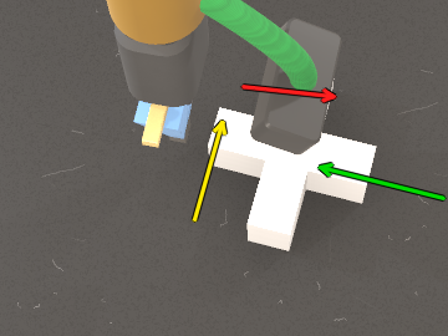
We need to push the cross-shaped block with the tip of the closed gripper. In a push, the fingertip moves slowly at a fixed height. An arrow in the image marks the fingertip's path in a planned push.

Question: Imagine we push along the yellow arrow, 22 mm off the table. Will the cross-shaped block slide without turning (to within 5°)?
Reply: No
